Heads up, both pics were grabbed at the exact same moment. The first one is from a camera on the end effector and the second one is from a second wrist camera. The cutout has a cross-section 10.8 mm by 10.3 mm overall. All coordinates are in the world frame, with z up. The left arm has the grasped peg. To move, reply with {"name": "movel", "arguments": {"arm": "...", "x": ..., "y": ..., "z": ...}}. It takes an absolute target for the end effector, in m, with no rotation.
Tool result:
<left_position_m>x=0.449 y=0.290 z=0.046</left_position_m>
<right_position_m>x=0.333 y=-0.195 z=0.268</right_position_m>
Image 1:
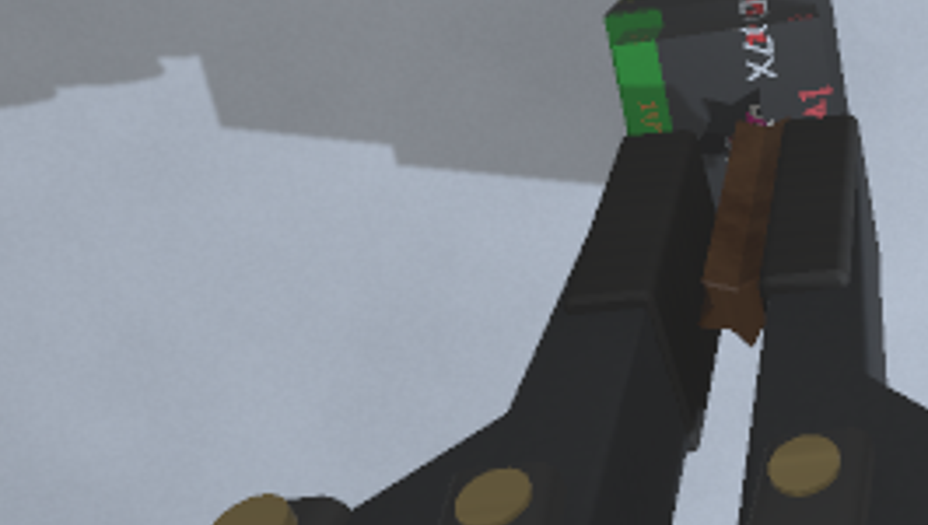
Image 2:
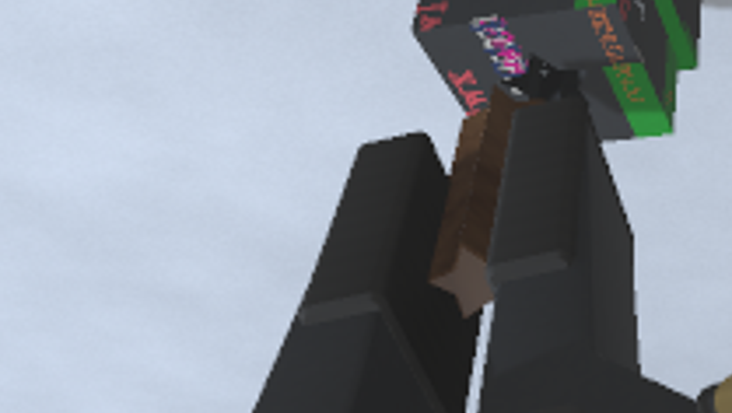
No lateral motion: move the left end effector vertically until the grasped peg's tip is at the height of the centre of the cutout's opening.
{"name": "movel", "arguments": {"arm": "left", "x": 0.449, "y": 0.290, "z": 0.041}}
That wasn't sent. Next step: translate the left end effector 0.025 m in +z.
{"name": "movel", "arguments": {"arm": "left", "x": 0.449, "y": 0.290, "z": 0.071}}
